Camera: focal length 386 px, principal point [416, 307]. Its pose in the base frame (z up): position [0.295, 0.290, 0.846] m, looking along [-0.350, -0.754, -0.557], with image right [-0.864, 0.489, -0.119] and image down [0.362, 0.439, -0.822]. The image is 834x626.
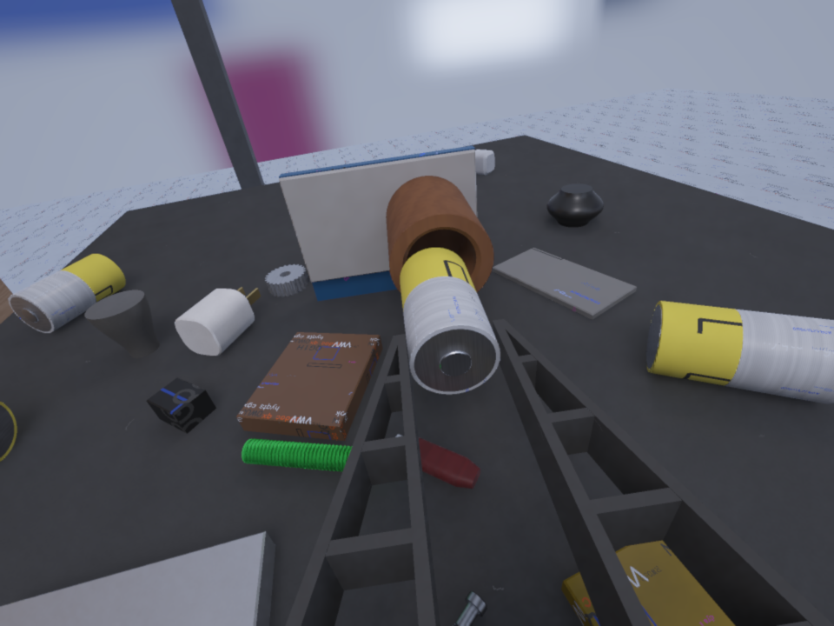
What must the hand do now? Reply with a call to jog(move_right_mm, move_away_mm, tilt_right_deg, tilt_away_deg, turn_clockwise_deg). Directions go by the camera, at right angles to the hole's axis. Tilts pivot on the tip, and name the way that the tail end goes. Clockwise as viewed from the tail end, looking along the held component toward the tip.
jog(5.9, -5.0, 0, 0, 0)

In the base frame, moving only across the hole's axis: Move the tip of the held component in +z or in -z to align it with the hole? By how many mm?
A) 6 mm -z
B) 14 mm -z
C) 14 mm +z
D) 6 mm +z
D

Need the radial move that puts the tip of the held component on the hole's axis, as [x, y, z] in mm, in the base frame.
[-4.6, 2.1, 5.9]

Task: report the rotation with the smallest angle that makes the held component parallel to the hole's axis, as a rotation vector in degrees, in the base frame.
[0, 0, 0]

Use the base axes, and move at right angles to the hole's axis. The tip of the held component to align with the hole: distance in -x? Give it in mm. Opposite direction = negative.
5
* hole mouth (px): [442, 264]
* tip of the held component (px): [433, 278]
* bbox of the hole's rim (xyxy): [406, 230, 477, 294]
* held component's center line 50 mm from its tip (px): [450, 342]
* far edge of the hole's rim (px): [450, 293]
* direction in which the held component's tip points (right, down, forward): [-0.09, -0.55, 0.83]
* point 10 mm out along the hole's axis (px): [445, 274]
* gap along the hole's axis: 2 mm
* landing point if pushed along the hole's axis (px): [433, 276]
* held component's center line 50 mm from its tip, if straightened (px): [450, 342]
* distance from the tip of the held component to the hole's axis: 8 mm
